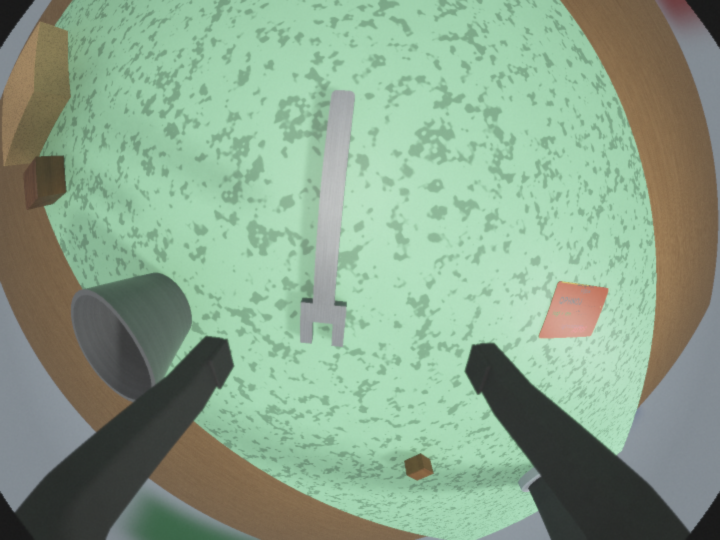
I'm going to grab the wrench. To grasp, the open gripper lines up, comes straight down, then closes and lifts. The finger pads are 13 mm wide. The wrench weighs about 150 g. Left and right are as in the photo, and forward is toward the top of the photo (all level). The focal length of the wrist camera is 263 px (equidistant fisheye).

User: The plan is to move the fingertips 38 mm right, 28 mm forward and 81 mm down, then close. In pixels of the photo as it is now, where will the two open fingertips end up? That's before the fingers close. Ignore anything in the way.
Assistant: (340, 235) and (477, 241)

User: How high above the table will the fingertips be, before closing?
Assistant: 2 mm

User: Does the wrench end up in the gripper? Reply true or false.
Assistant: false

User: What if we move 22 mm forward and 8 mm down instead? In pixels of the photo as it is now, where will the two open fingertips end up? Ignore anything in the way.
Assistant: (228, 291) and (469, 297)

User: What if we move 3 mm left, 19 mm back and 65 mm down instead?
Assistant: (275, 317) and (419, 320)

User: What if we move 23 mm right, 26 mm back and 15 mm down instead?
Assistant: (303, 382) and (487, 377)

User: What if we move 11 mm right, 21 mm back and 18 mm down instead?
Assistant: (278, 369) and (466, 369)

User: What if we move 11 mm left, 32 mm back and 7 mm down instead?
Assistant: (232, 397) and (424, 406)

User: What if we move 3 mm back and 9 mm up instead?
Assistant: (224, 373) and (474, 378)

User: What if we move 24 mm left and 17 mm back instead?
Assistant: (194, 378) and (403, 395)

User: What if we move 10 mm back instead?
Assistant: (237, 373) and (462, 378)
